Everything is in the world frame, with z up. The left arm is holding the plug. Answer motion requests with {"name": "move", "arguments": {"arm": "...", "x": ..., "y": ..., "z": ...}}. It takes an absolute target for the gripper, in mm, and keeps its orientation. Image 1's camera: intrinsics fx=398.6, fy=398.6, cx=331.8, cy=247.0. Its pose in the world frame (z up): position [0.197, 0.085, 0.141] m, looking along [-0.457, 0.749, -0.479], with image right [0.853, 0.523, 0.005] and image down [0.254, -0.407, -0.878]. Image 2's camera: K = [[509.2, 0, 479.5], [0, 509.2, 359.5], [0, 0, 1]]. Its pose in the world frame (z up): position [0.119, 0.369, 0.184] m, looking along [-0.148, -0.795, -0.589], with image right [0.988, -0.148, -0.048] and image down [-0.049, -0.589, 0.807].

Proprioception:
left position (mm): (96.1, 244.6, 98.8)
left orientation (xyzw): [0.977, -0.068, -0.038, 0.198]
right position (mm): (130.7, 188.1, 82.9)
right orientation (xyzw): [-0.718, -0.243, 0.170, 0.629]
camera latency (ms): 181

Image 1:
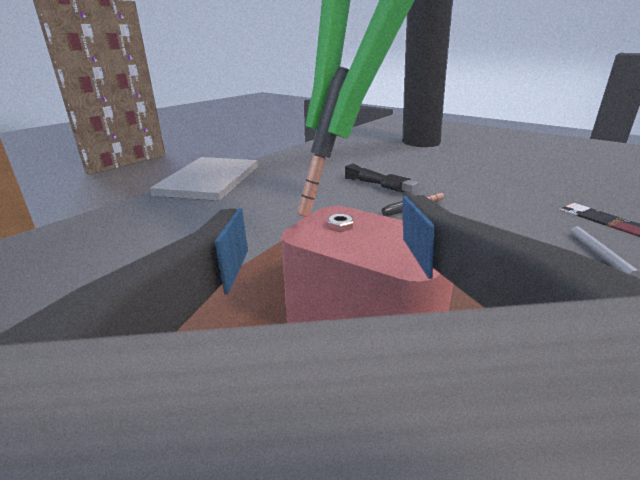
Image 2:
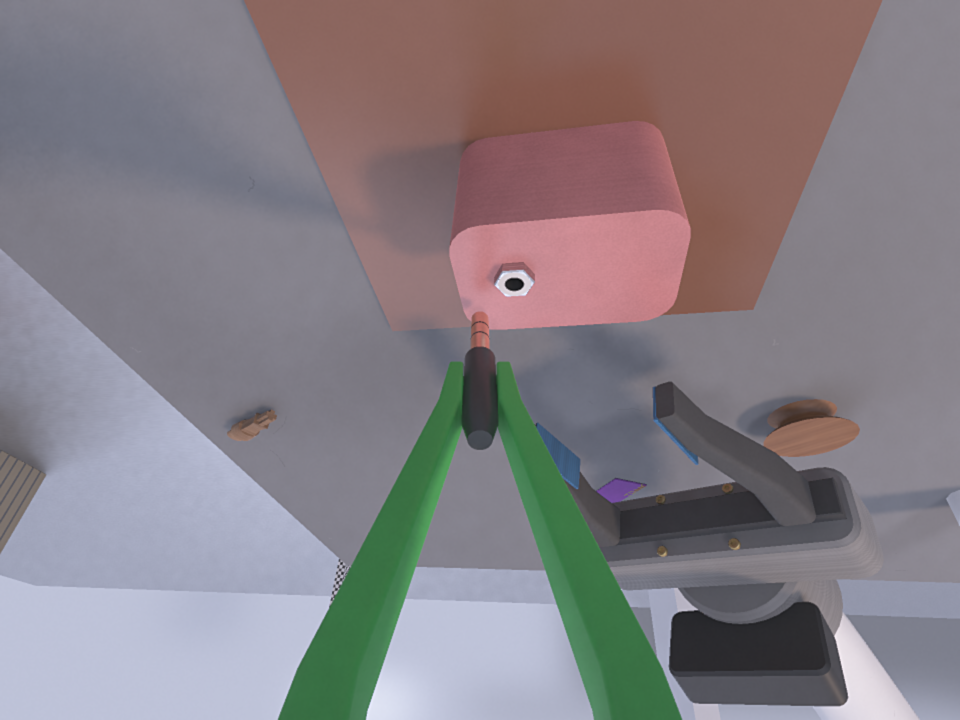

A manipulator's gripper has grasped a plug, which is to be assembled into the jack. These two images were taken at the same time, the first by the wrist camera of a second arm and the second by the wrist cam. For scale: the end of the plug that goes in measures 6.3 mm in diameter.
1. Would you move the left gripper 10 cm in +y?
{"name": "move", "arguments": {"arm": "left", "x": 96.1, "y": 344.6, "z": 98.8}}
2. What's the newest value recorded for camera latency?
181 ms
